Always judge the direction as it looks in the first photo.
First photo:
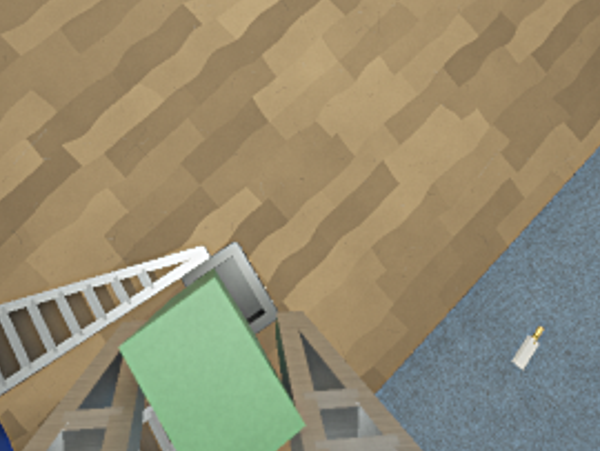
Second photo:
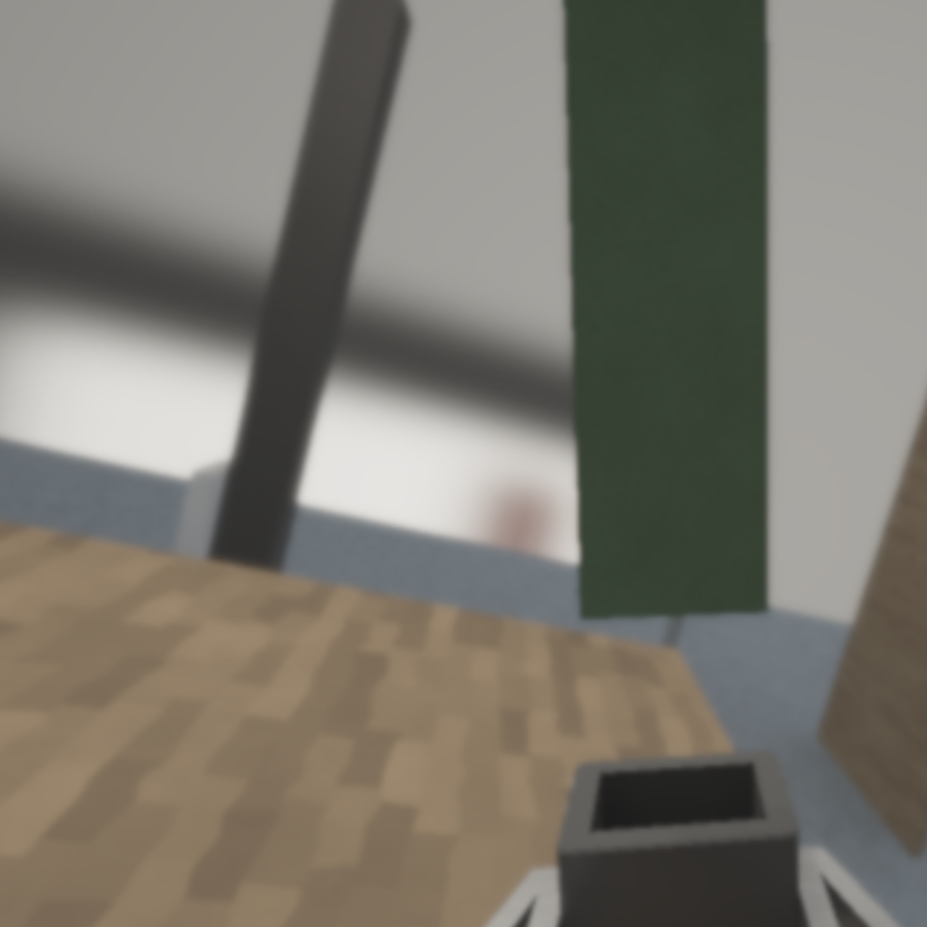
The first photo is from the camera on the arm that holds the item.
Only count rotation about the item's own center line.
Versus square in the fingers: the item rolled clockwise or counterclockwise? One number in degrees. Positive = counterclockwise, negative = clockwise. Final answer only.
32
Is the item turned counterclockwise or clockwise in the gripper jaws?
counterclockwise
